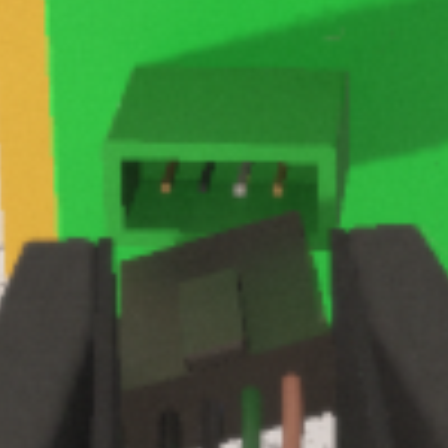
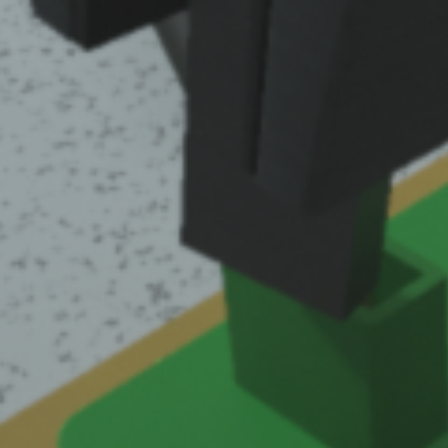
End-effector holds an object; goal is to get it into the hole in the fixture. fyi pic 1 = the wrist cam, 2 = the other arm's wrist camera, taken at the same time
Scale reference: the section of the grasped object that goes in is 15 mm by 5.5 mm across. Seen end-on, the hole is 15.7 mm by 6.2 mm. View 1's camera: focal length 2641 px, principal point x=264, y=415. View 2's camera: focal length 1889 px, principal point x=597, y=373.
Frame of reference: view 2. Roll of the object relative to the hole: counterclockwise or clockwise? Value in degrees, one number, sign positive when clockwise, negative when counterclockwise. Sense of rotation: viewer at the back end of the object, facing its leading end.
-16
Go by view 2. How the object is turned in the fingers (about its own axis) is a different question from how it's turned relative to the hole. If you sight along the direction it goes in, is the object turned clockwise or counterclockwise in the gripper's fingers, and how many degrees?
Counterclockwise, 15 degrees
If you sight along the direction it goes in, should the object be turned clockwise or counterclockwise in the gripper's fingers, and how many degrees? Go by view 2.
Clockwise, 15 degrees
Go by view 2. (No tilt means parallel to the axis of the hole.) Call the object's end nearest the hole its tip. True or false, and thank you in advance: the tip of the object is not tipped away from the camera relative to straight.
False
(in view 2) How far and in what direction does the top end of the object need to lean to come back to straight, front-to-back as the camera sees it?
4° away from the camera
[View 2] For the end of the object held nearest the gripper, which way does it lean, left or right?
right
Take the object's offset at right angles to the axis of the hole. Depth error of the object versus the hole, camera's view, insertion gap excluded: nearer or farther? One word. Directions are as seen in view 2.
nearer
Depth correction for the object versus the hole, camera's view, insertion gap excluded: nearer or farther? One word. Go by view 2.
farther
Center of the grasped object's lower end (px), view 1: x=217, y=265
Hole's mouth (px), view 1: x=219, y=197
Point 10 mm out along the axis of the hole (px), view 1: x=205, y=248
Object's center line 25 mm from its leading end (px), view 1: x=229, y=392
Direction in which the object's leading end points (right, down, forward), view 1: [-0.05, -0.41, 0.91]
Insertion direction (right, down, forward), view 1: [0.09, -0.47, 0.88]
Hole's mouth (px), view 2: x=330, y=250
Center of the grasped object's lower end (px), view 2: x=278, y=267
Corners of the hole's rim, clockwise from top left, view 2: x=237, y=226, x=292, y=194, x=425, y=274, x=370, y=310
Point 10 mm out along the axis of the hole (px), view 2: x=323, y=149
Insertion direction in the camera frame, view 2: [-0.04, 0.74, 0.67]
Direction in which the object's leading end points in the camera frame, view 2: [-0.18, 0.70, 0.69]
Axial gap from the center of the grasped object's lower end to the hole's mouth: 1.2 mm
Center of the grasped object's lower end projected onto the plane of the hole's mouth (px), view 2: x=280, y=279
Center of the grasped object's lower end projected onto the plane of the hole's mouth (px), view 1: x=219, y=258
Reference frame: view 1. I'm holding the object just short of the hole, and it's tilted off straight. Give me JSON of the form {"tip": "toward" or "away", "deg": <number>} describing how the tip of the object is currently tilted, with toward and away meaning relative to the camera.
{"tip": "away", "deg": 5}
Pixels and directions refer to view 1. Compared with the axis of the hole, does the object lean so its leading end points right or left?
Left
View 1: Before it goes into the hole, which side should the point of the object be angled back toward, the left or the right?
It should be angled back toward the right.
